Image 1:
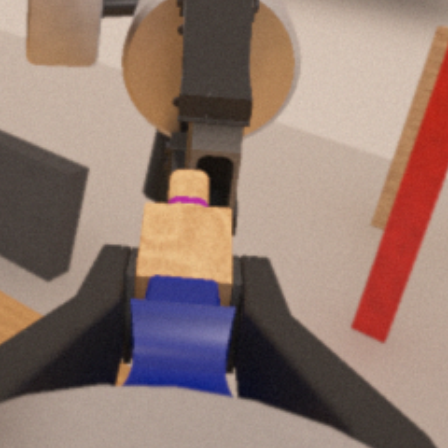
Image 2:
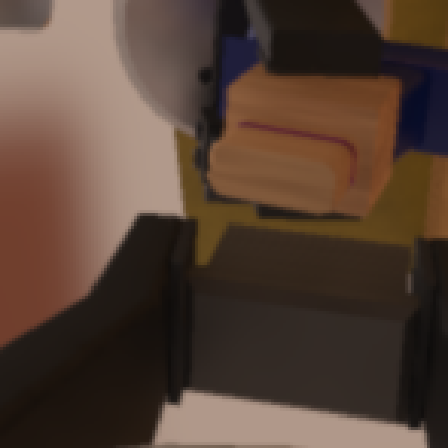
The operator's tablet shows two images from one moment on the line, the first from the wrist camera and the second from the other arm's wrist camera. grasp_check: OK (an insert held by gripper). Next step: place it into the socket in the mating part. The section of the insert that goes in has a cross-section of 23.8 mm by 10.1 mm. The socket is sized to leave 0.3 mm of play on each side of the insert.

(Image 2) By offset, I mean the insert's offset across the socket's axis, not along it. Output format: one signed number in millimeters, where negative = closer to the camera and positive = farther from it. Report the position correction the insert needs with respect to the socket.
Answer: 4.5
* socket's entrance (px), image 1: (212, 189)
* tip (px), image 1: (188, 199)
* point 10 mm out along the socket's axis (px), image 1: (212, 209)
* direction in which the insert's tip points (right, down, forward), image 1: [0.11, -0.64, 0.76]
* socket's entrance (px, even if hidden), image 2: (315, 278)
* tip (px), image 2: (271, 179)
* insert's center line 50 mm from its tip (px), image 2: (340, 102)
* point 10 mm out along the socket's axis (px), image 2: (323, 251)
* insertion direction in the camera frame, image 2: [-0.22, 0.25, -0.94]
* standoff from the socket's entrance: 20.3 mm
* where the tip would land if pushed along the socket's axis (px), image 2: (250, 225)
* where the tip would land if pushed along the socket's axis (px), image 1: (190, 158)

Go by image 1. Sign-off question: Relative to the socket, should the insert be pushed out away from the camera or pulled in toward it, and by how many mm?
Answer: Out away from the camera, 11.2 mm

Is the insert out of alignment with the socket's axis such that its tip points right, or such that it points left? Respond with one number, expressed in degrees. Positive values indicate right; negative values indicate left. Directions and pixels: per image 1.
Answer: 0
